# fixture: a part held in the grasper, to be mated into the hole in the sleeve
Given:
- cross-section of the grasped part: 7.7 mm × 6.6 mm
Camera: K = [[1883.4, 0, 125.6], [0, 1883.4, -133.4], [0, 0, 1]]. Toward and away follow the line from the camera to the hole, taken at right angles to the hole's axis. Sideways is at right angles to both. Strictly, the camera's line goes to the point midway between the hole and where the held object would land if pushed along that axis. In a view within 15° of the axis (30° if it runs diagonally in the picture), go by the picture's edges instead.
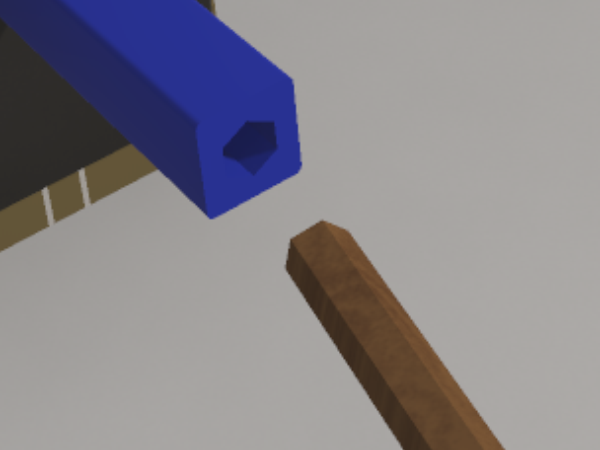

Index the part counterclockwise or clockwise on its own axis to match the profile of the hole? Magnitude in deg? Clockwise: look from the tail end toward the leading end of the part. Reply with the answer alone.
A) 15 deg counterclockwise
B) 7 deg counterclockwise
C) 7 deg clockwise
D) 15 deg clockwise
A

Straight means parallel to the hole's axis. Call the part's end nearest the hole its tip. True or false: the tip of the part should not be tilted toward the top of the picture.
True

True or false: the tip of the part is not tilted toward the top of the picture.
False

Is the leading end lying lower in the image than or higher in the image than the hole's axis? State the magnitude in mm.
lower, 3.3 mm

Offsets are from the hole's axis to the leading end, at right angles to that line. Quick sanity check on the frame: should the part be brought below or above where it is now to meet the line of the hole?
Above

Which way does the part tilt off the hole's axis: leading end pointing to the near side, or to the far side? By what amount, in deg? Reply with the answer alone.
far side, 7 deg

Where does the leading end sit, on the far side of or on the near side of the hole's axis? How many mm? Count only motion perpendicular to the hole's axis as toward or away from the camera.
near side, 4.8 mm
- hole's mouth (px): (250,148)
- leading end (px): (316,249)
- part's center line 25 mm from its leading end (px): (431,416)
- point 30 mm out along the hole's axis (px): (420,299)
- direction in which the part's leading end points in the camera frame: [-0.34, -0.45, 0.82]
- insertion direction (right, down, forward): [-0.53, -0.40, 0.75]
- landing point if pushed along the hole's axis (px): (209,152)
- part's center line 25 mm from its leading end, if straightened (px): (477,396)
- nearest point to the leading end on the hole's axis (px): (358,244)
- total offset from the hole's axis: 5.8 mm
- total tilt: 12 deg
